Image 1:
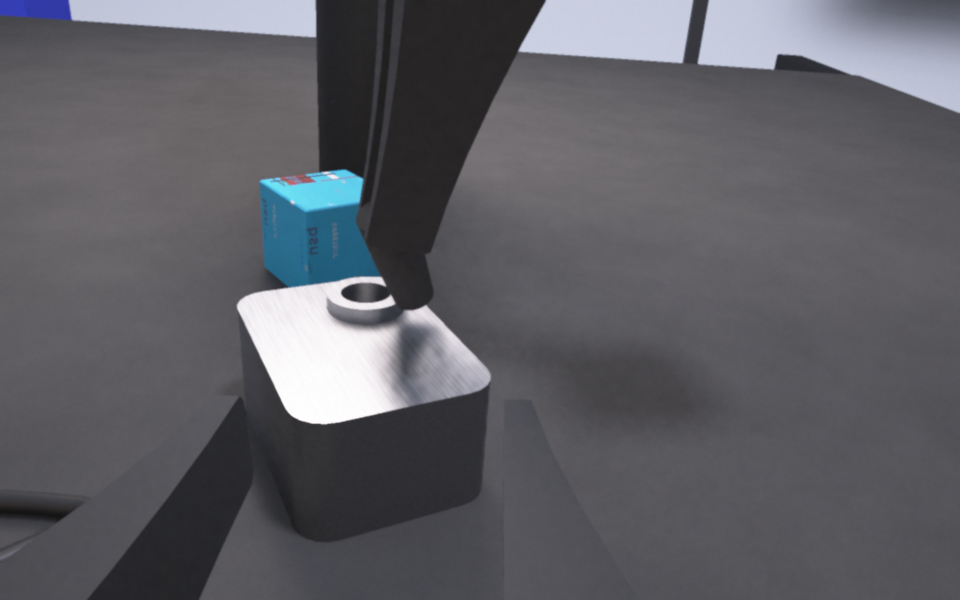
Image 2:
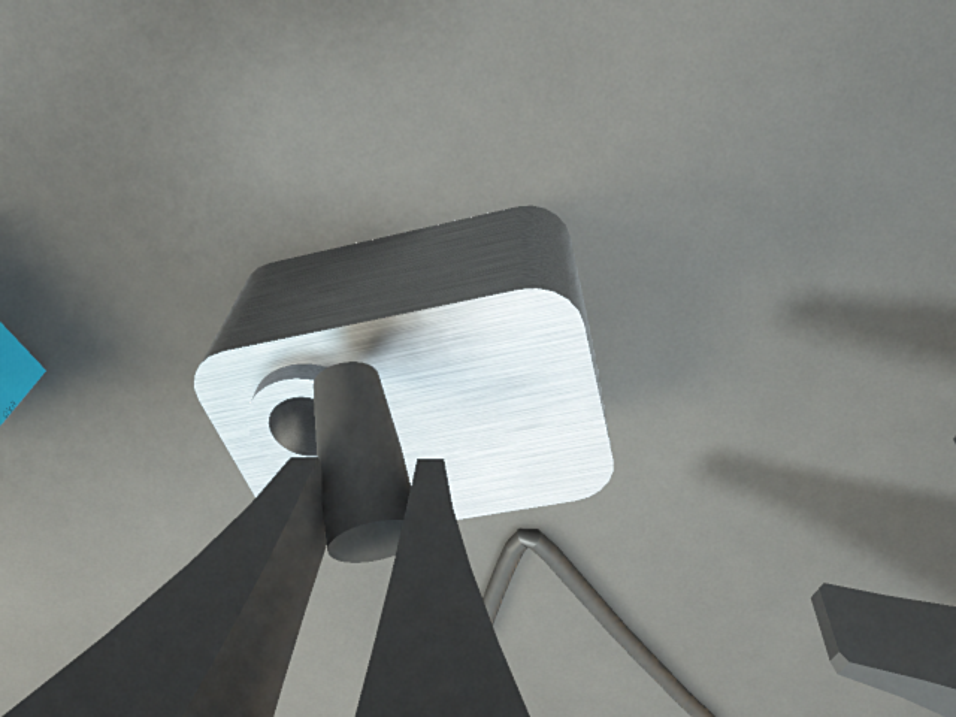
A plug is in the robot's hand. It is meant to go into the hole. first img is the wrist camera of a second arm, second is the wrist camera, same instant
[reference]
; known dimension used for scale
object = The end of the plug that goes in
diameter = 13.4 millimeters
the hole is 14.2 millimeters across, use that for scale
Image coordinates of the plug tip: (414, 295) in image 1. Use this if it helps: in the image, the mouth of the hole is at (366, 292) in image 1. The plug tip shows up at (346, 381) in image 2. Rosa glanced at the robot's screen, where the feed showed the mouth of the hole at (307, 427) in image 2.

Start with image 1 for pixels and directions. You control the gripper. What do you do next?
Tilt the plug's tail end 17° to the right and 19° away from the viewer, pivoting on its leading end. Move the plug 13.4 mm to the left and 7.3 mm away from the viewer. Then slide it straight in.
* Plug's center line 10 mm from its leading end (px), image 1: (404, 269)
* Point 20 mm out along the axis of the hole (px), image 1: (365, 226)
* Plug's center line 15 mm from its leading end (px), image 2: (360, 457)
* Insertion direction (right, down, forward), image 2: [0.03, -0.57, 0.82]
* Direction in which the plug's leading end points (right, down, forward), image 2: [-0.24, -0.79, 0.56]
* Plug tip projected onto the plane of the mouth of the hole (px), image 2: (348, 373)
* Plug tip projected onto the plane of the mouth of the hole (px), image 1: (413, 304)

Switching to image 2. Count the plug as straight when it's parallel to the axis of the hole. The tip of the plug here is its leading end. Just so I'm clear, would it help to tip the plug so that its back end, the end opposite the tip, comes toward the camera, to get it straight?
Yes

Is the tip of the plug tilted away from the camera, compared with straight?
No
